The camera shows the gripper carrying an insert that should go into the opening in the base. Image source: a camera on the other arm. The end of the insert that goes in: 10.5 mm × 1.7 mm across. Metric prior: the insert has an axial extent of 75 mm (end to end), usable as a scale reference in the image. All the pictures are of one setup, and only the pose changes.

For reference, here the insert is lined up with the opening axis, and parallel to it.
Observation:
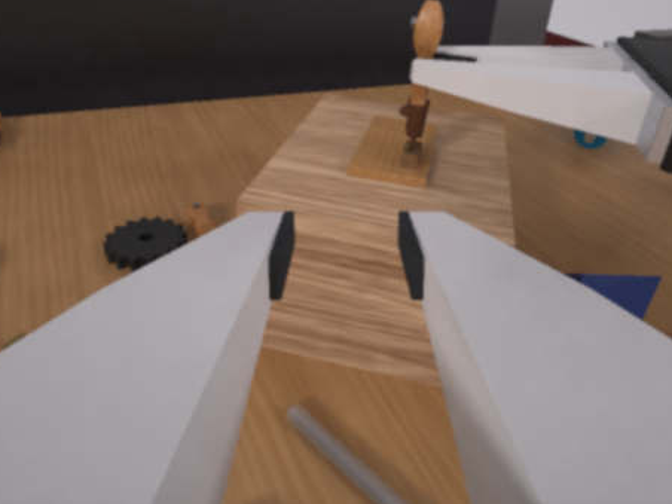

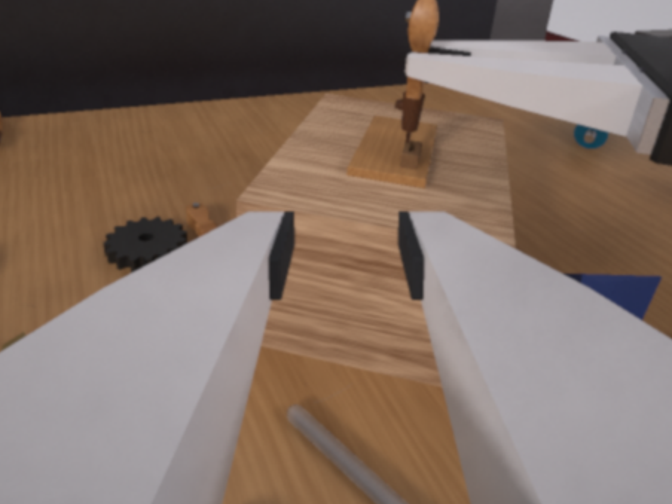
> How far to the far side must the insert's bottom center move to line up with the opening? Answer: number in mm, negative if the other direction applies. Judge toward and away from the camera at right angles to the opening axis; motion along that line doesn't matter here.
-4.6
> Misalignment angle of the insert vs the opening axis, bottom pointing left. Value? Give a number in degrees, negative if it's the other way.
0
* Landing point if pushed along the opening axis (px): (407, 143)
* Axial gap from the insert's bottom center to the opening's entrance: 1.9 mm

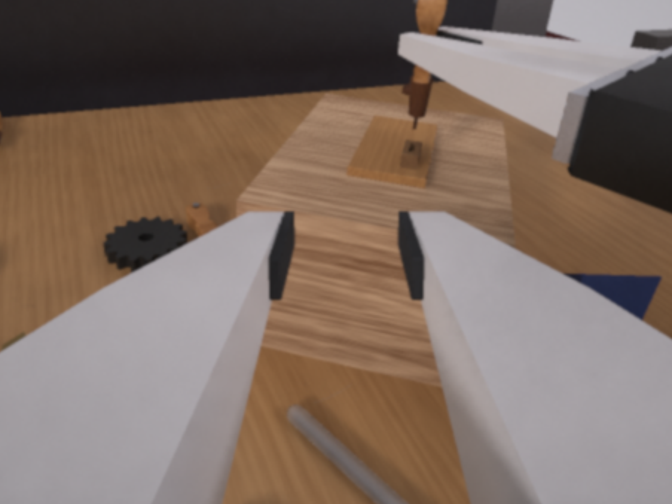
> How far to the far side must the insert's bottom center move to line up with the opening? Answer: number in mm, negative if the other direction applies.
-0.2
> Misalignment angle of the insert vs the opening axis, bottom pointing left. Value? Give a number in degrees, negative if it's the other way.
0
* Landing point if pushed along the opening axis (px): (412, 147)
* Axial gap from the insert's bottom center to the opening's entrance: 11.9 mm

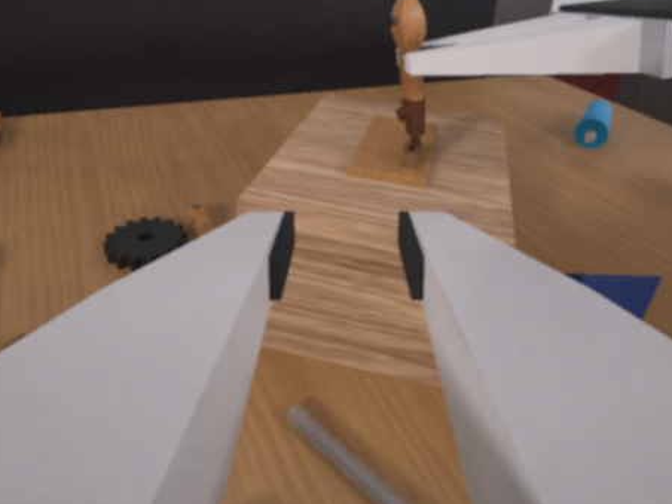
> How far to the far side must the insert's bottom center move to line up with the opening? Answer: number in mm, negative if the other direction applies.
4.9
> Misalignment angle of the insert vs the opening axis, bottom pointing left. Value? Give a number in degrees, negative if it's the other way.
-11
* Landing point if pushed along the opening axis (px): (415, 151)
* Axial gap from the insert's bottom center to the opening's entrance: 3.0 mm

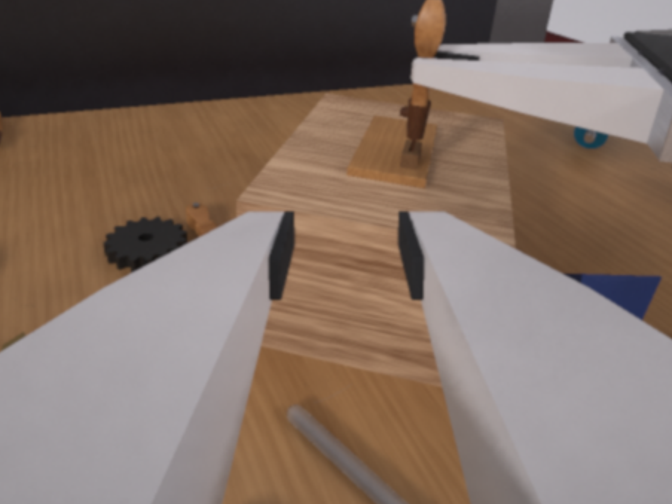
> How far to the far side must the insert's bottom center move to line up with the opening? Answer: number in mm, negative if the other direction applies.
7.9
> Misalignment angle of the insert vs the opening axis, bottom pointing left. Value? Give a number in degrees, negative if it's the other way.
0
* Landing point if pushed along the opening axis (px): (412, 153)
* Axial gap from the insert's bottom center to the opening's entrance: 2.9 mm

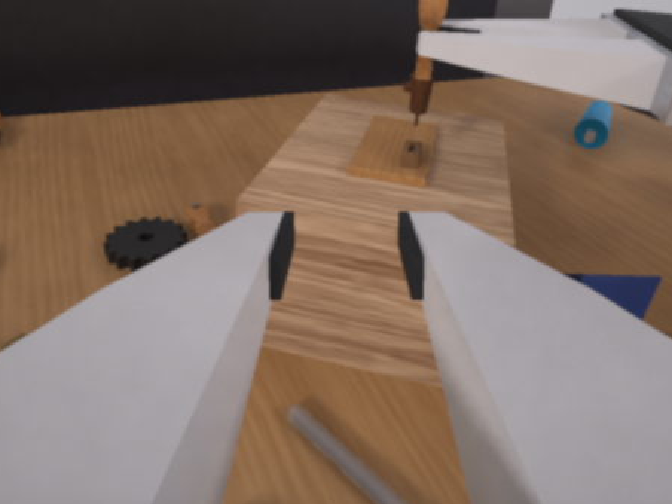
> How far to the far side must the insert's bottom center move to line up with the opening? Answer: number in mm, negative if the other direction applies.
0.0
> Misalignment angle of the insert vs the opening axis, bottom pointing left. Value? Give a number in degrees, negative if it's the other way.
0
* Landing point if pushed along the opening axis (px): (412, 147)
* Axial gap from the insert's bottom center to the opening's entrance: 13.8 mm

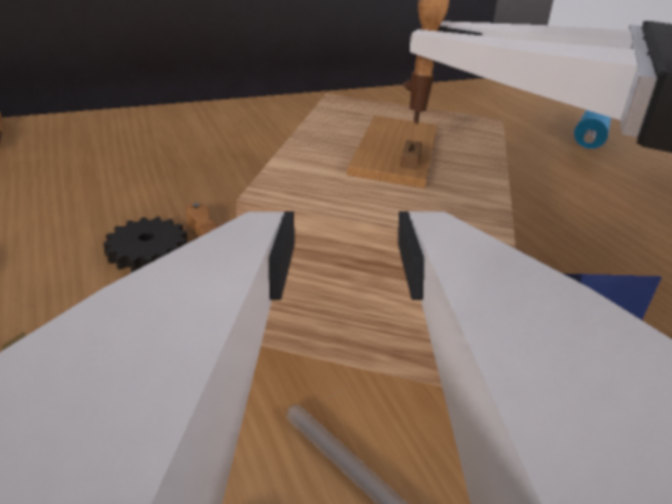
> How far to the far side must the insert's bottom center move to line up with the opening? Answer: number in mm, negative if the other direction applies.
-5.6
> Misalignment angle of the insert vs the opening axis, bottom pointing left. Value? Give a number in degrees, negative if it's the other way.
0
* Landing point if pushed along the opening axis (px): (413, 143)
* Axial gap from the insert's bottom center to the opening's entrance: 12.2 mm
